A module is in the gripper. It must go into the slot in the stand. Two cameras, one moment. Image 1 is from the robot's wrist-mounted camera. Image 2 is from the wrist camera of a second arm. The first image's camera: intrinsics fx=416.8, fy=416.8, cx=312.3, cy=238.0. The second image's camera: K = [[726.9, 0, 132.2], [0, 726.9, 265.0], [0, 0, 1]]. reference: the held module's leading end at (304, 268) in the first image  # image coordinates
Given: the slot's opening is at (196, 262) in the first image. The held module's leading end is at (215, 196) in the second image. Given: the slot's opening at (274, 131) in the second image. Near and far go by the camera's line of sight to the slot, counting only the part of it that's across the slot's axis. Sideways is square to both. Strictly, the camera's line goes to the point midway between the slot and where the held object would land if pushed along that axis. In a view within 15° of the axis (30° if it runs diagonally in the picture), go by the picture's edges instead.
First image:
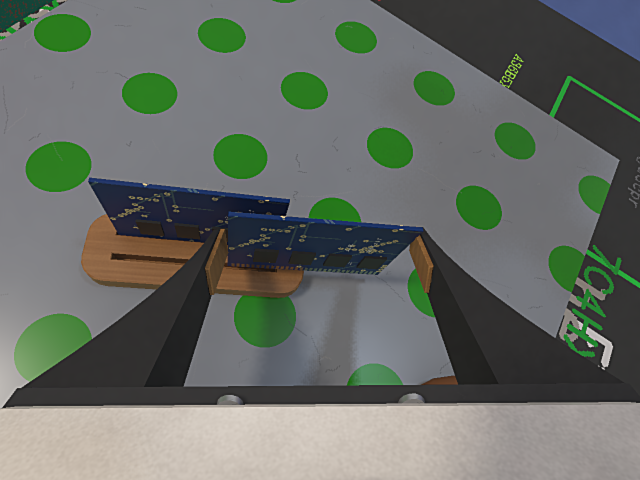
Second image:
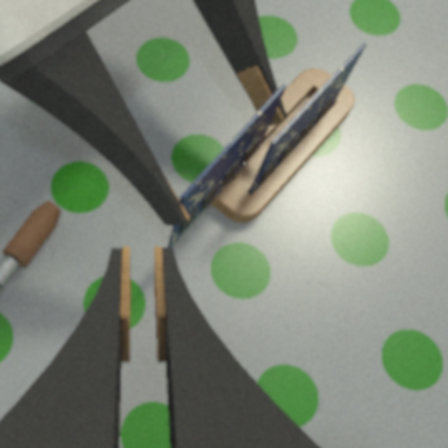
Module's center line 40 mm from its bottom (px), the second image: (232, 148)
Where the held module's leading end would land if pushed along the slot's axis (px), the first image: (304, 269)
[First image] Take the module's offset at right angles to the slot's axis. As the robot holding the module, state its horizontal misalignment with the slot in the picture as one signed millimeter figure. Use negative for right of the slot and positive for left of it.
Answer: -44 mm
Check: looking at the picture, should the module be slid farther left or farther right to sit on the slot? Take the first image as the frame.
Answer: Farther left
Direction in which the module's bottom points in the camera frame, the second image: [-0.06, 0.37, 0.93]
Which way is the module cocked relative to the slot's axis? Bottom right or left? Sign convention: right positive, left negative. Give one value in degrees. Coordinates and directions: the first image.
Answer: 0
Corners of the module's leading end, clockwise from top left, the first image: (230, 262), (374, 271), (374, 274), (230, 266)
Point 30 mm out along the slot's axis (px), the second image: (292, 92)
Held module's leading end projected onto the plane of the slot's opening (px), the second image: (214, 197)
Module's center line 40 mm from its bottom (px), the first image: (325, 230)
